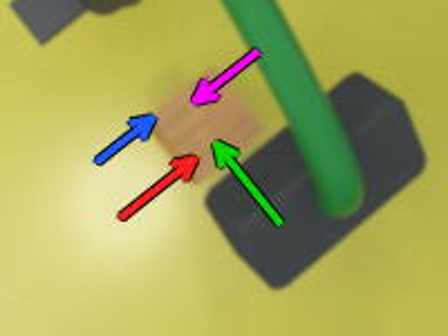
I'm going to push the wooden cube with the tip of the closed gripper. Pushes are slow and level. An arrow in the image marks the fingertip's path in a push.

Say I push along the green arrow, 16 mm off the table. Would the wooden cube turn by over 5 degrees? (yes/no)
no
